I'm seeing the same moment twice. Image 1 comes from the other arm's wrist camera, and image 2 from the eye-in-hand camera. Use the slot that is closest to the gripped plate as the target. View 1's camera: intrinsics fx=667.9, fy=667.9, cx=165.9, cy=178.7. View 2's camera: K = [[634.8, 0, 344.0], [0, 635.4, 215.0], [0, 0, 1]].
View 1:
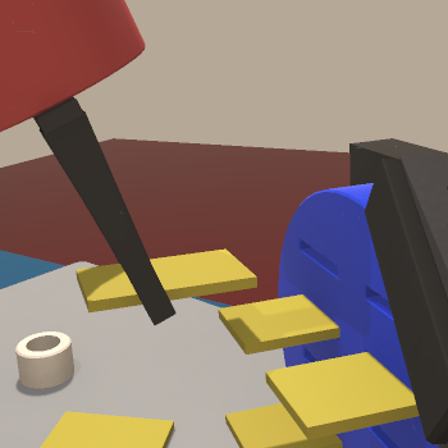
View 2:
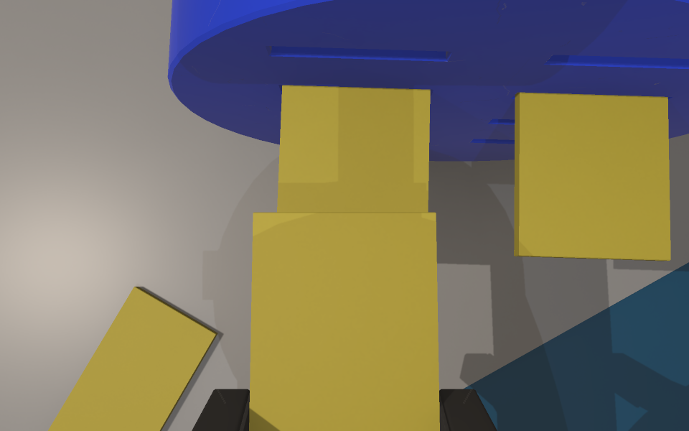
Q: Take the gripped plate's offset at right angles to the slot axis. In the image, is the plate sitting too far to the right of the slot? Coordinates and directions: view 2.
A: No

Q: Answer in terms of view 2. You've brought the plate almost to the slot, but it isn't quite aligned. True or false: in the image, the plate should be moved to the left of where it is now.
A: False

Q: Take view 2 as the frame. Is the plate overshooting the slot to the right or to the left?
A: left

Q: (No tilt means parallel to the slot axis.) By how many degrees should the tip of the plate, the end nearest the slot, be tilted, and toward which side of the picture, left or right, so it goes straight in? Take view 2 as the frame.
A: 2° to the right

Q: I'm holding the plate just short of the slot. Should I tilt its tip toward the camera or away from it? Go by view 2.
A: Toward the camera.

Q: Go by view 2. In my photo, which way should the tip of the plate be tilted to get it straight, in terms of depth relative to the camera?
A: Toward the camera

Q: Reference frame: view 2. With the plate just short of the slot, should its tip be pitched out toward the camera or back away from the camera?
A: Out toward the camera
